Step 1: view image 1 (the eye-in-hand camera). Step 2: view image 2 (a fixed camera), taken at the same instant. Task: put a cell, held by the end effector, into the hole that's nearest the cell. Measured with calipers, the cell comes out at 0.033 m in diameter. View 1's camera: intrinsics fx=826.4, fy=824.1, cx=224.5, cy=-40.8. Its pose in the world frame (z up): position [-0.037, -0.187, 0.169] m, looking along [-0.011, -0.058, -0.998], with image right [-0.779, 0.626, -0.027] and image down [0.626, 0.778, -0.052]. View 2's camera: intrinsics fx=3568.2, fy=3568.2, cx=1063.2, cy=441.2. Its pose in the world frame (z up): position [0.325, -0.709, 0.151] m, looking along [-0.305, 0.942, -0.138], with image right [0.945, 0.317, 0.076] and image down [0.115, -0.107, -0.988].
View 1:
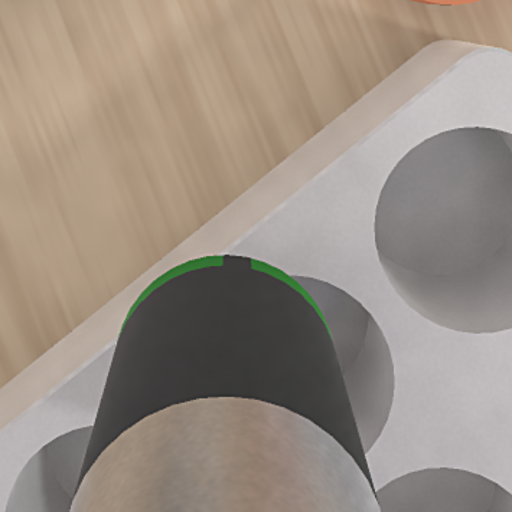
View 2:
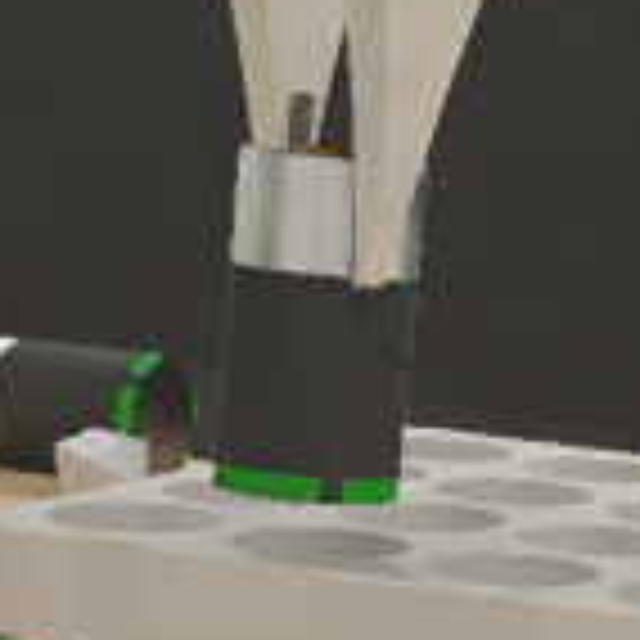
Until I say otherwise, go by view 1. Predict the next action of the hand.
Tilt the cell's rear end 3 degrees nearer to the camera, pivoting on its tip. Shift the cell 10.3 mm to the right and 7.6 mm further from the camera. Then slide it straight in.
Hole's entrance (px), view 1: (291, 379)
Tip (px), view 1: (224, 363)
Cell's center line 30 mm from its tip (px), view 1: (225, 492)
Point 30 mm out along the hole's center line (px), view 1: (304, 486)
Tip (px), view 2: (305, 492)
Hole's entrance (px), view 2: (319, 542)
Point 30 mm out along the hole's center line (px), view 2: (327, 382)
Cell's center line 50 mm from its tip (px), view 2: (329, 216)
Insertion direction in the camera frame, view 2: [-0.08, 0.99, 0.14]
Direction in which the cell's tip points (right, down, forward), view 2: [-0.11, 0.99, 0.09]
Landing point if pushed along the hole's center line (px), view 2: (302, 554)
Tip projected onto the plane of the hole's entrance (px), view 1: (226, 333)

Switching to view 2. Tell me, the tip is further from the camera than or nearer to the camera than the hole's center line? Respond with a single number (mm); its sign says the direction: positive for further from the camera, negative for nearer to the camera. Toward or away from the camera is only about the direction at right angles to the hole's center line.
-12.5

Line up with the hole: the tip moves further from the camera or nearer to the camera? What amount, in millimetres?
Further, 12.5 mm
